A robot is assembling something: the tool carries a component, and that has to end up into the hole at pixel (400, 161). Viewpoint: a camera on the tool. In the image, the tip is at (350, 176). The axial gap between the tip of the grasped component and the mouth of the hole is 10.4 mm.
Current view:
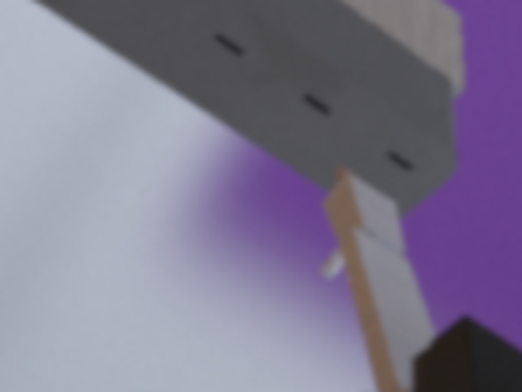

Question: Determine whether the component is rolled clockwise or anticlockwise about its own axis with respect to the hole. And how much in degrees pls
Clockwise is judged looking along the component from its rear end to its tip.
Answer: Hard to tell from this view: somewhere between 30 degrees clockwise and 5 degrees anticlockwise. I'd look again from closer, or from another side.
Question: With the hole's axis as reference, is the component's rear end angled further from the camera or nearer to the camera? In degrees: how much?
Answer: Nearer, 14 degrees
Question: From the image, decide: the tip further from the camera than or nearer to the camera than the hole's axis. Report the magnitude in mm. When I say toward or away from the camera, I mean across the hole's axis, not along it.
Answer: Nearer, 7.1 mm
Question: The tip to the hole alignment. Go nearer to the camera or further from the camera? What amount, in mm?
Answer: Further, 7.1 mm
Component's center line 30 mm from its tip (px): (393, 315)
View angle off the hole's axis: 45 degrees
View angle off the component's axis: 33 degrees
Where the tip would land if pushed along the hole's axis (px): (354, 124)
